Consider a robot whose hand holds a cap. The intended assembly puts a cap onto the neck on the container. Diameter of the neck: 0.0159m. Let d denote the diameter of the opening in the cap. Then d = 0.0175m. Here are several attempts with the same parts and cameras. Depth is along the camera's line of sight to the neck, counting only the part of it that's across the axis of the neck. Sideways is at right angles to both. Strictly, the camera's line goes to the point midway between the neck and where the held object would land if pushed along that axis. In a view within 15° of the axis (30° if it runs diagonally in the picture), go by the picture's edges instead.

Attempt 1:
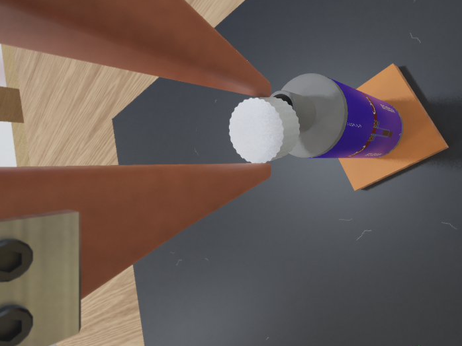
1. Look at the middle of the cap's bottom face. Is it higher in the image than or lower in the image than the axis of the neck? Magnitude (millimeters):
7.0 mm lower
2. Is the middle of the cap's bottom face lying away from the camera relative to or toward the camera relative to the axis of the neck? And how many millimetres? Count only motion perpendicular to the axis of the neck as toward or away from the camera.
1.7 mm toward
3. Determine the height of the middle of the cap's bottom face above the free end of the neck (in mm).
4.5

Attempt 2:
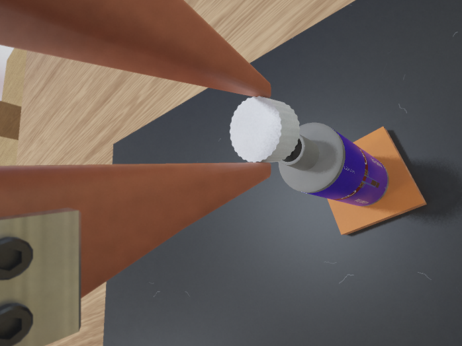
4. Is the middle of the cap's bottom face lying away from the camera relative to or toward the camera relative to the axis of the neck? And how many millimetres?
8.7 mm toward
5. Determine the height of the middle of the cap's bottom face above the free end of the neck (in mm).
26.9

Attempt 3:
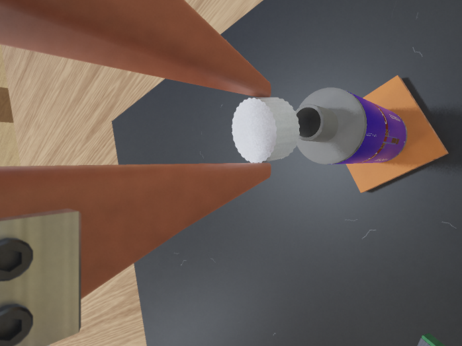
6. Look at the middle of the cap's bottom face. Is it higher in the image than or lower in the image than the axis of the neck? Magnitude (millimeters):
4.5 mm lower
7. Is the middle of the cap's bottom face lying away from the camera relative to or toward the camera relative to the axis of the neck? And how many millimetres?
0.4 mm away
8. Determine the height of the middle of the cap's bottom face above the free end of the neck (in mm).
21.7

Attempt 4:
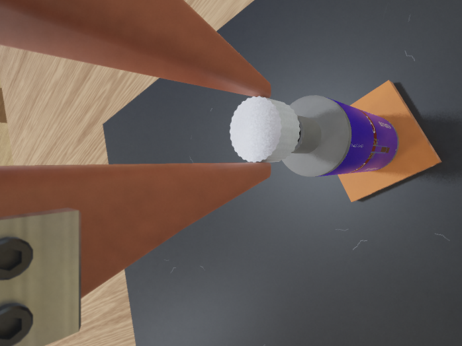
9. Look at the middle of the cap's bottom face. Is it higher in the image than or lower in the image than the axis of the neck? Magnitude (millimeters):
0.0 mm
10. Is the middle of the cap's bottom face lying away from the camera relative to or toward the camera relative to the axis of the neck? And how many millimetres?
0.0 mm
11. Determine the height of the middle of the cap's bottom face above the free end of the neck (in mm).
9.2

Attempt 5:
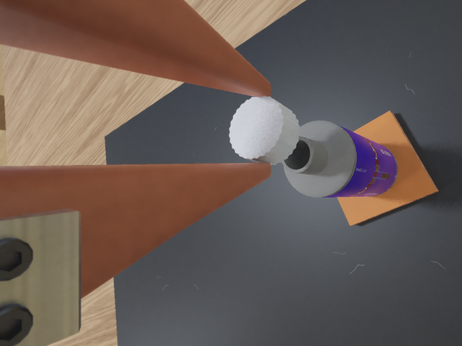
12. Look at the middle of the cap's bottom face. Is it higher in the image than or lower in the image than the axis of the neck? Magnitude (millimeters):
5.2 mm higher
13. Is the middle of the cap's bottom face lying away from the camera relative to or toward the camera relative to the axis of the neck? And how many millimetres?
1.2 mm away
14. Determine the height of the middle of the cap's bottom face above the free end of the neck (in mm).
18.4

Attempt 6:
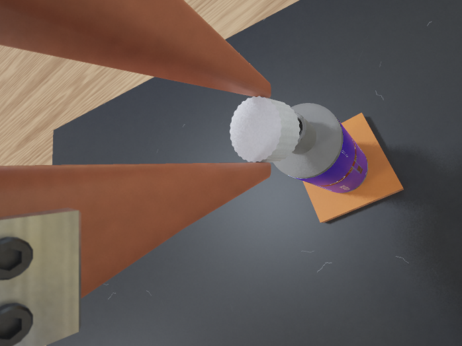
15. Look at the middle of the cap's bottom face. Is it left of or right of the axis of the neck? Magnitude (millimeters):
0.1 mm left
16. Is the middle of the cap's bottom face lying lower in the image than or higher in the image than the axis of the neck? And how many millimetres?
5.2 mm lower
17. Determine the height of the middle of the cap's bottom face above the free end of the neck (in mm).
14.6

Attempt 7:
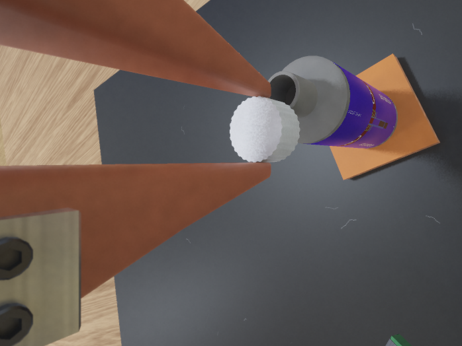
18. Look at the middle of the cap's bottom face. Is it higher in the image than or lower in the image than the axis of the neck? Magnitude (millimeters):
14.9 mm lower
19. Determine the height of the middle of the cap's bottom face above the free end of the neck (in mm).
0.2

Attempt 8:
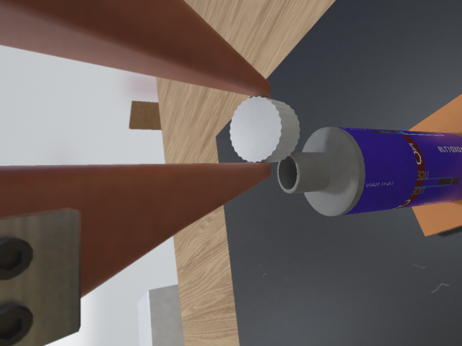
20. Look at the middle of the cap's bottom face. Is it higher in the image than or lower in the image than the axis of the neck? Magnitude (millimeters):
15.7 mm higher
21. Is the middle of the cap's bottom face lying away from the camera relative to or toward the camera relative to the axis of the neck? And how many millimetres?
0.7 mm away
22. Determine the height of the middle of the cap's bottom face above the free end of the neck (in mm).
5.8
